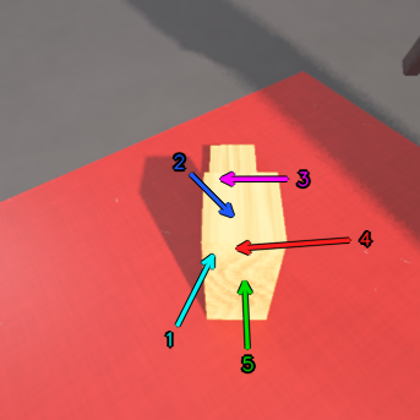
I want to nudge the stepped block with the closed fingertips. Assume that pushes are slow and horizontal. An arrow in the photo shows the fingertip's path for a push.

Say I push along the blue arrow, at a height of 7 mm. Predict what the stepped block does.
It slides, and turns clockwise by about 25° (seen from above).
